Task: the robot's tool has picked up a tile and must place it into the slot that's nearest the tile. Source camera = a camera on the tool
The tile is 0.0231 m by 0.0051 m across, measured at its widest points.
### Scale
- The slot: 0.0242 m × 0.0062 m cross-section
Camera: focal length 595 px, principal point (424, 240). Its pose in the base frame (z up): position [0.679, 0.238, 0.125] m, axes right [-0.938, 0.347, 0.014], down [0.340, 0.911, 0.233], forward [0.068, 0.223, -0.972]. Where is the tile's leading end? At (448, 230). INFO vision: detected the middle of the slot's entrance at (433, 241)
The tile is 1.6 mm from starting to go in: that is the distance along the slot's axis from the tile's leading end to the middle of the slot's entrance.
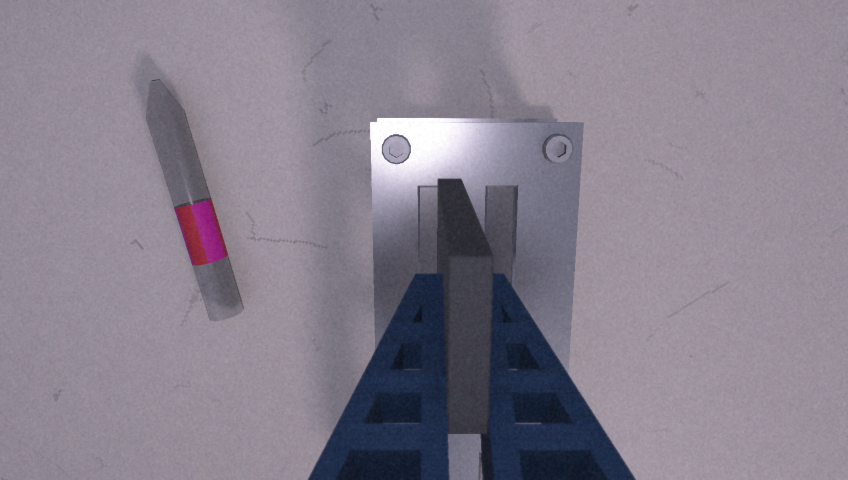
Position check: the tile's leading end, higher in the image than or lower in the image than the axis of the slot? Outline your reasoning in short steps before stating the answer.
Tip at (448, 230), slot at (433, 241)
Gap along the axis ≈ 1.6 mm
Pushed straight in, it lands at (448, 229)
Its miss has a component of 12.3 px up in the image
Scale that way ≈ 4.37 px/mm
Offset = 12.3 / 4.37 = 2.8 mm
Answer: higher
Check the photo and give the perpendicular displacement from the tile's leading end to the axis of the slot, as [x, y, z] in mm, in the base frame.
[4.0, 1.5, 0.0]
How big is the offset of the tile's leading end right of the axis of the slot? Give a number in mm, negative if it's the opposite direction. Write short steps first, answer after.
Tip at (448, 230), slot at (433, 241)
Gap along the axis ≈ 1.6 mm
Pushed straight in, it lands at (448, 229)
Its miss has a component of 14.4 px right
Scale that way ≈ 4.48 px/mm
Offset = 14.4 / 4.48 = 3.2 mm
Answer: +3.2
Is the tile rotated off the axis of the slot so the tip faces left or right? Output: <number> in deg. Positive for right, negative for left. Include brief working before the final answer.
Tip at (448, 230)
50 mm back along its center line: (463, 314)
If it were straight, that would be at (468, 309)
The difference has a component of 4.9 px left
At about 7.22 px/mm, that's 4.9 / 7.22 = 0.7 mm
Its rear end leans asin(0.7 / 50) = 1° that way, so its tip points right
Answer: +1
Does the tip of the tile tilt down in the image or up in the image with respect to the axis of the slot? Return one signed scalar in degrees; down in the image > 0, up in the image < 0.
-1
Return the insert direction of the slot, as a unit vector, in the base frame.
[0.00, 0.00, -1.00]
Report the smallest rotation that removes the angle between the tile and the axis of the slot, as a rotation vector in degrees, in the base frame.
[0, -1, 0]
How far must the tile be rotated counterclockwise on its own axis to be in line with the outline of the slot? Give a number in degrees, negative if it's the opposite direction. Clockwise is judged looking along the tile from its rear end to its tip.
0
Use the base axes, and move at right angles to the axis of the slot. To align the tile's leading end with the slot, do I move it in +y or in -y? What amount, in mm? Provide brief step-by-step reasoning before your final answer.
Move right ≈ -3.2 mm, along [-0.94, 0.35, 0.00]
Move down in the image ≈ 2.8 mm, along [0.35, 0.94, 0.00]
y: -3.2 × 0.35 + 2.8 × 0.94 = 1.5 mm
Answer: +y, 1.5 mm
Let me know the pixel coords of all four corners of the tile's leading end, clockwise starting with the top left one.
(437, 178), (461, 178), (459, 280), (436, 280)
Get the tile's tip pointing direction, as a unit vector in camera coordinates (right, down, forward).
[0.00, -0.25, 0.97]
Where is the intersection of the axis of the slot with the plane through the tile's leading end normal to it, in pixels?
(434, 243)
